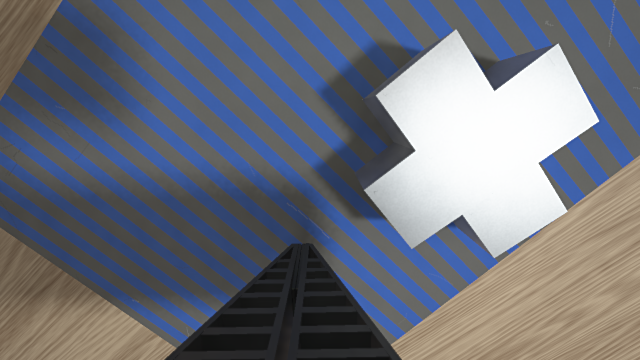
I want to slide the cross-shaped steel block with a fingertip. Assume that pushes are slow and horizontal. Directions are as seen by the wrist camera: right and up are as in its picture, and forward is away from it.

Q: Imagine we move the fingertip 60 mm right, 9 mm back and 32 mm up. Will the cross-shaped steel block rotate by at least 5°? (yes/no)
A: yes

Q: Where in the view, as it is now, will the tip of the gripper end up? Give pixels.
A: [440, 186]

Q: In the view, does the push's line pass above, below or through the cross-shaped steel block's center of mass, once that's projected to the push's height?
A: Below it

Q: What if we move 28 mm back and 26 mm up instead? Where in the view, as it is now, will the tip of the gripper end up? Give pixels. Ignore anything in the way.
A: [297, 206]

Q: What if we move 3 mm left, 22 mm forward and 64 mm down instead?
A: [299, 358]

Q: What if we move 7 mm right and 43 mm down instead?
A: [318, 347]
